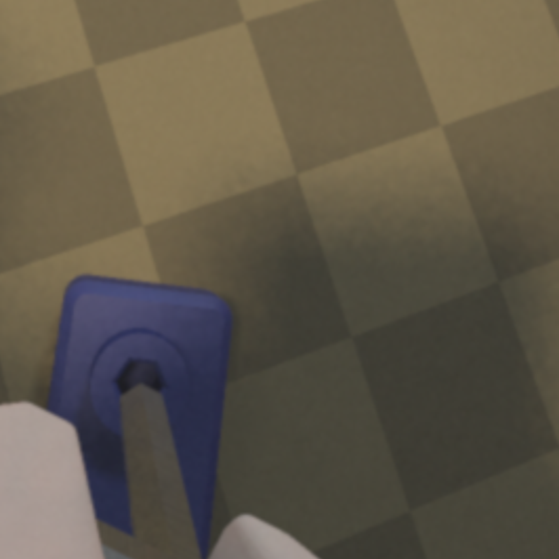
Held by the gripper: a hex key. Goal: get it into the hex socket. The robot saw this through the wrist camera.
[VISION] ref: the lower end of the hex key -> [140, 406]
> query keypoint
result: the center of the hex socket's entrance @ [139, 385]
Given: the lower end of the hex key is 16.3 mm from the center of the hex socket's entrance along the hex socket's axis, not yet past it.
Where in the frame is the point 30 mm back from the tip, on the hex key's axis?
[165, 546]
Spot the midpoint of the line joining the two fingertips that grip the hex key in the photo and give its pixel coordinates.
[123, 536]
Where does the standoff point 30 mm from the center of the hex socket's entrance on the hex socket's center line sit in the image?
[161, 450]
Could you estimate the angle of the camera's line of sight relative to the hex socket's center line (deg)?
14°
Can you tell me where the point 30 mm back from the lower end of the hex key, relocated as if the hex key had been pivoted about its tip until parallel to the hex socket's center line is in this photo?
[167, 492]
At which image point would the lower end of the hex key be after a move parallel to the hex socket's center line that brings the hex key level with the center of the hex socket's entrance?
[131, 377]
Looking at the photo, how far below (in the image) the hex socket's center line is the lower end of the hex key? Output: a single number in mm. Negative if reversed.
-1.3
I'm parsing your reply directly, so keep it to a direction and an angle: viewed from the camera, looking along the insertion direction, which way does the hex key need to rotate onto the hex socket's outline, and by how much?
counterclockwise 20°
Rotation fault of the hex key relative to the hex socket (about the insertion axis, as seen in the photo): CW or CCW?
CW
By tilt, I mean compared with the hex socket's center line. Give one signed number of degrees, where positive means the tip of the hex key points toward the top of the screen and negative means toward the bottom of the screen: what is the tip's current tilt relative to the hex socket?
10
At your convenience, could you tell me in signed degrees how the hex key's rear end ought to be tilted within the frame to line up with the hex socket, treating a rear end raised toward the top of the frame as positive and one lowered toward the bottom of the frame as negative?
+10°
